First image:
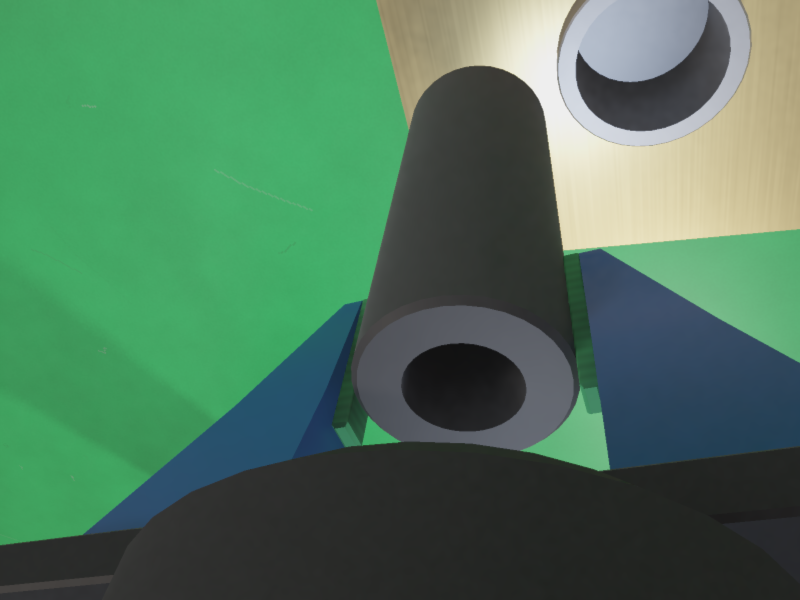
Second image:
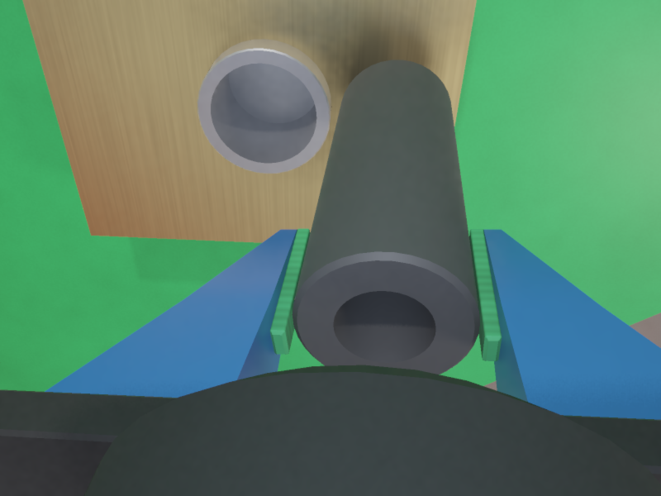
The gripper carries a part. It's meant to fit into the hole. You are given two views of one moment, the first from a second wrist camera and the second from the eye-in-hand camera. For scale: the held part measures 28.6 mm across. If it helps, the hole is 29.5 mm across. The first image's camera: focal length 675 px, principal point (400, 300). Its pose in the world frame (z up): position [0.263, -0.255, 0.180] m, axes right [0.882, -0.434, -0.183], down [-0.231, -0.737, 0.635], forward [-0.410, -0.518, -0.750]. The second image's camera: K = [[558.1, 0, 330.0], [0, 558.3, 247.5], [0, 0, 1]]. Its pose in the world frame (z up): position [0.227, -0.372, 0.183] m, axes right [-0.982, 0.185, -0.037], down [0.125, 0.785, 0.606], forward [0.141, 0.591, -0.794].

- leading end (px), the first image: (477, 132)
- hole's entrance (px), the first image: (650, 63)
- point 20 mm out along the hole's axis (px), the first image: (661, 105)
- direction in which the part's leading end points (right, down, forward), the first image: [0.11, -0.61, 0.78]
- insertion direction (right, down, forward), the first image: [0.18, -0.64, 0.75]
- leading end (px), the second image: (395, 114)
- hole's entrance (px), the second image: (263, 116)
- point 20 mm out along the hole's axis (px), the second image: (253, 149)
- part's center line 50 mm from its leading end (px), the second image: (389, 227)
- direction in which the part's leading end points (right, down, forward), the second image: [0.11, -0.61, 0.78]
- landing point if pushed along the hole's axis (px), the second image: (393, 102)
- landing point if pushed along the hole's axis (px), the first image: (481, 115)
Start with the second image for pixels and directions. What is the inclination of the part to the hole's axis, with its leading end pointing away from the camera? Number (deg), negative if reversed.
-1
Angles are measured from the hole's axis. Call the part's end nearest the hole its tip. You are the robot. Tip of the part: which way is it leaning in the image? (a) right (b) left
a
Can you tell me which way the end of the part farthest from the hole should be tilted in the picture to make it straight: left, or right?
Right
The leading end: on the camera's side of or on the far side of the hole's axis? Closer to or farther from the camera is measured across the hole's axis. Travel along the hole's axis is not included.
camera's side
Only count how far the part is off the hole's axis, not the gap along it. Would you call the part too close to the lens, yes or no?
Yes
